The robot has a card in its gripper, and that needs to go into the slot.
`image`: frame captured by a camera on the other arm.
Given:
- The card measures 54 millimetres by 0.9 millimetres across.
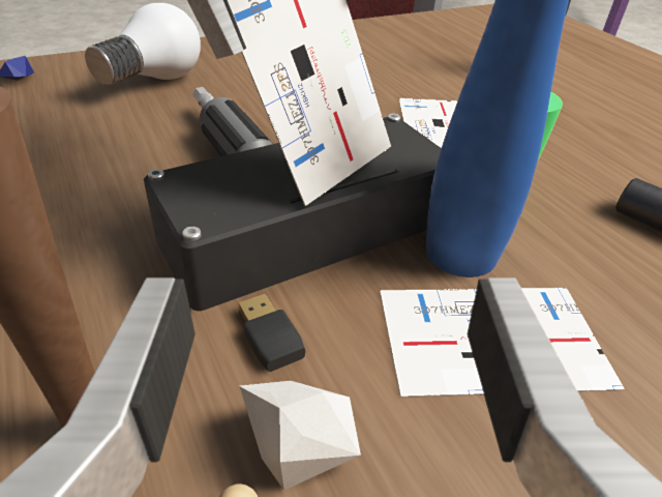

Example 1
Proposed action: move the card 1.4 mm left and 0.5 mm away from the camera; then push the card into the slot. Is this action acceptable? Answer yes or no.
No. Swing the card's upper end 23 deg right and 11 deg towards the camera, pivoting on its tip. Twist it 14 deg clockwise, as seen from its upper end. Then make that move, and push it straight in.
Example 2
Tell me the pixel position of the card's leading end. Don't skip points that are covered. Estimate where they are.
(350, 174)
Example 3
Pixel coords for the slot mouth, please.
(346, 185)
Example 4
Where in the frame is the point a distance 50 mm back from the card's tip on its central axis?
(309, 59)
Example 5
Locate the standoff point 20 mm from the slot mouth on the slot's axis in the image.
(349, 145)
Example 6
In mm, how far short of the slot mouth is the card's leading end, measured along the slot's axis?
6.1 mm
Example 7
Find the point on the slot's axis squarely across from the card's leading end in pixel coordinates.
(347, 173)
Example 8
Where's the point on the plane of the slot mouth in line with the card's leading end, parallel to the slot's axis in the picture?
(349, 186)
